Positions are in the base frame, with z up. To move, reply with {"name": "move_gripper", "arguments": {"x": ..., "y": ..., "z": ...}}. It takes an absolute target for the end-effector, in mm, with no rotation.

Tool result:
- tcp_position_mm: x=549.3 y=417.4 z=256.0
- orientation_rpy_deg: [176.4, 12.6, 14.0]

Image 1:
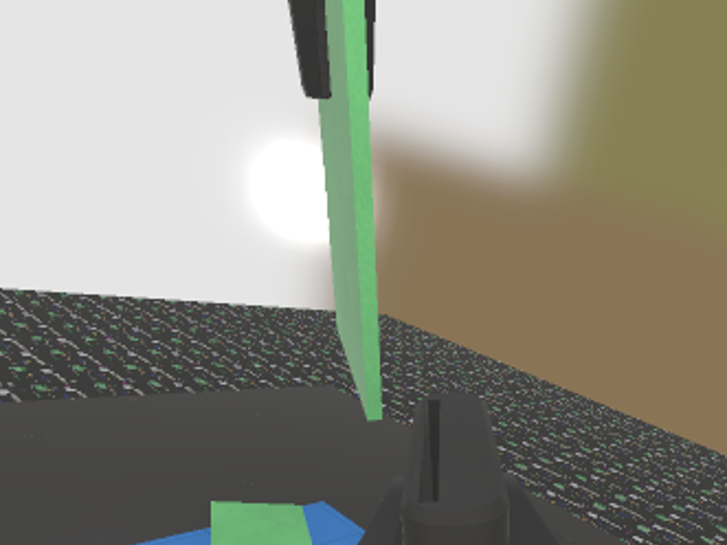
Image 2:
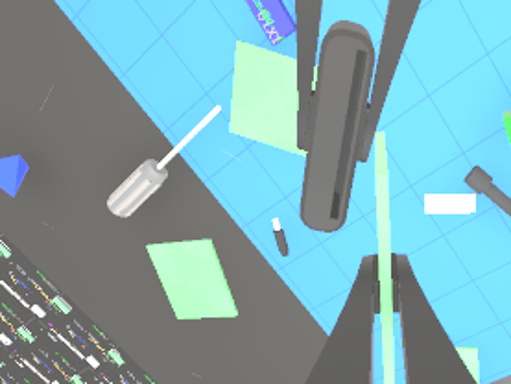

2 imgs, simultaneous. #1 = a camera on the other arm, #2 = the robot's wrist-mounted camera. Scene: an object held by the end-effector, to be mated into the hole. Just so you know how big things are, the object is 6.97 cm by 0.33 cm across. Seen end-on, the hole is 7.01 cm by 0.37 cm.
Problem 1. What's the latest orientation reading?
[176.4, 12.6, 14.0]
